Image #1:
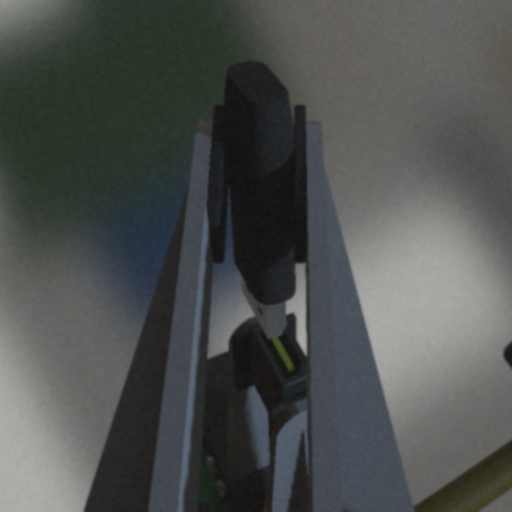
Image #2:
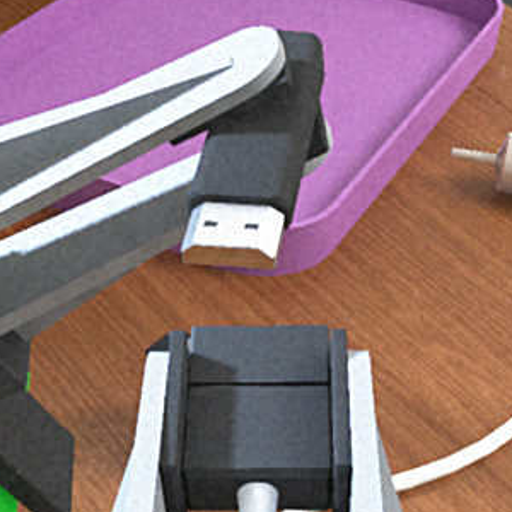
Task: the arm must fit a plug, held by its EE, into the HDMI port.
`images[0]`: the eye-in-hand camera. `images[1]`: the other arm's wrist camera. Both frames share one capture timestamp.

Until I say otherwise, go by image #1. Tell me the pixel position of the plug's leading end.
(265, 312)
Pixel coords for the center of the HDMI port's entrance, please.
(281, 348)
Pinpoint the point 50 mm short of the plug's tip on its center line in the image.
(256, 82)
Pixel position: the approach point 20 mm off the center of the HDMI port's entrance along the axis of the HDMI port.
(280, 292)
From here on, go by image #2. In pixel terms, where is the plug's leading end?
(227, 256)
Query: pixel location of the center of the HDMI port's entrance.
(261, 345)
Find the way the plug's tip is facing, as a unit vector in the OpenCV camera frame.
[-0.17, 0.79, -0.58]
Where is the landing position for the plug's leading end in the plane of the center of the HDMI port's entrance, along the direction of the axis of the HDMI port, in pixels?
(221, 375)
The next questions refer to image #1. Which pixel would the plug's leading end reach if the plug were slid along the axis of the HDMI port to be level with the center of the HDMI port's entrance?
(268, 378)
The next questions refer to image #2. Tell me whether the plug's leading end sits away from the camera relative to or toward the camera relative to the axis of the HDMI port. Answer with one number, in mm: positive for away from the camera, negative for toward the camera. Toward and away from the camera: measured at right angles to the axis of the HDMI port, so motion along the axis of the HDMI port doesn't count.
+6
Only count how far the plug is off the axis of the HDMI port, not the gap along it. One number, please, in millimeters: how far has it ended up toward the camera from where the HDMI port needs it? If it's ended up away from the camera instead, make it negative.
-6 mm
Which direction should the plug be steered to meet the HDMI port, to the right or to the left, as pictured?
It should be steered to the right.
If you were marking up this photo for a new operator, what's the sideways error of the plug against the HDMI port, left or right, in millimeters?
Left, 5 mm
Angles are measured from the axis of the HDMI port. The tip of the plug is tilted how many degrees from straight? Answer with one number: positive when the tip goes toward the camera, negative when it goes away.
-4°
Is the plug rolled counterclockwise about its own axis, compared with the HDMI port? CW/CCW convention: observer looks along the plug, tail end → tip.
No
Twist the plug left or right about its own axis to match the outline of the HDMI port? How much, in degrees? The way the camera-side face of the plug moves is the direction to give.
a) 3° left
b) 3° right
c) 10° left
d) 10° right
b
